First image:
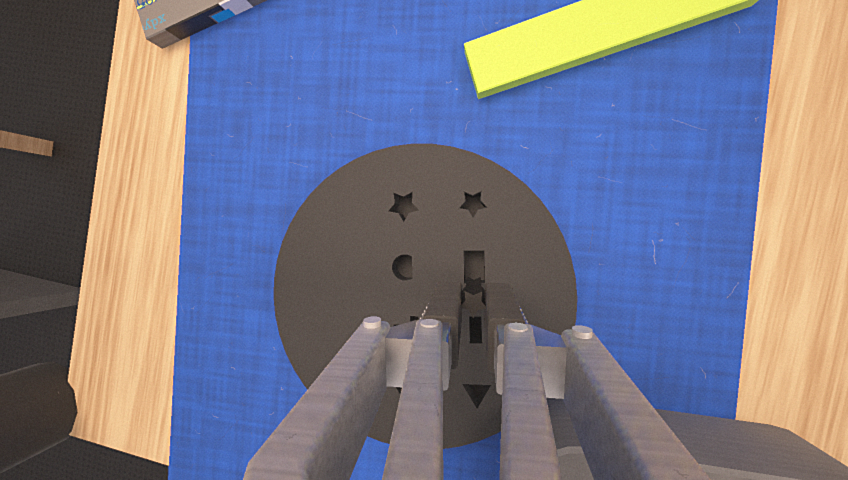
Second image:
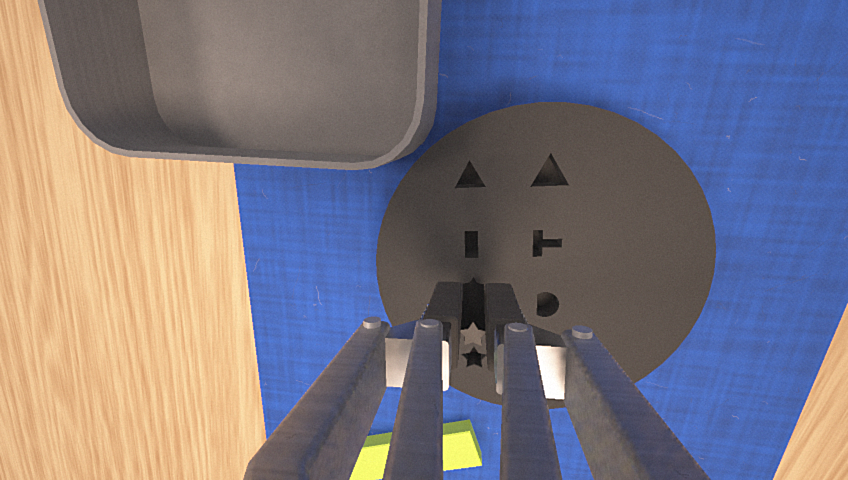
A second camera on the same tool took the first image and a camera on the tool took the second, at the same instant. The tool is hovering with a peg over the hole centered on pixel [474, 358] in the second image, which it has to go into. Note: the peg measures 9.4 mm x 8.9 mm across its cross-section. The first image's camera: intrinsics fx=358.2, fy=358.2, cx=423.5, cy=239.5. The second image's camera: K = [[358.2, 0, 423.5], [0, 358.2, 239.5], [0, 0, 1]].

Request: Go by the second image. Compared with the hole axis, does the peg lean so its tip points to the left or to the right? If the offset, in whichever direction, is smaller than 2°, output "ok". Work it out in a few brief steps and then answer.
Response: Tip at (473, 287)
30 mm back along its center line: (473, 321)
If it were straight, that would be at (473, 321)
The difference has a component of 0.0 px to the left
At about 2.81 px/mm, that's 0.0 / 2.81 = 0.0 mm
Its tail end leans asin(0.0 / 30) = 0° that way
So: ok
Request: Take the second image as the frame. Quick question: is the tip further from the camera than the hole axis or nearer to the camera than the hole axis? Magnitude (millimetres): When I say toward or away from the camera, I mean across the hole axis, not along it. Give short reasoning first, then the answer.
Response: Tip at (473, 287), hole at (474, 358)
Gap along the axis ≈ 0.1 mm
Pushed straight in, it lands at (473, 287)
Its miss has a component of 71.0 px nearer to the camera
Scale that way ≈ 1.96 px/mm
Offset = 71.0 / 1.96 = 36.2 mm
So: 36.2 mm nearer
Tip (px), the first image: (473, 285)
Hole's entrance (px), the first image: (472, 203)
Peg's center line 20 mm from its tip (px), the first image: (473, 293)
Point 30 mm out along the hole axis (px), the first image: (472, 196)
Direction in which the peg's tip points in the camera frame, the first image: [0.14, -0.02, 0.99]
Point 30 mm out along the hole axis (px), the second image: (474, 404)
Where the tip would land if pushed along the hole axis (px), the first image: (473, 285)
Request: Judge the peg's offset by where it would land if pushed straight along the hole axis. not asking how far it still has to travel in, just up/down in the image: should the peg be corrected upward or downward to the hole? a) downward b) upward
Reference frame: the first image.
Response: b
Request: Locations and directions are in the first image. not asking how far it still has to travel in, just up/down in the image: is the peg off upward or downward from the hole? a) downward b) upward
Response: a
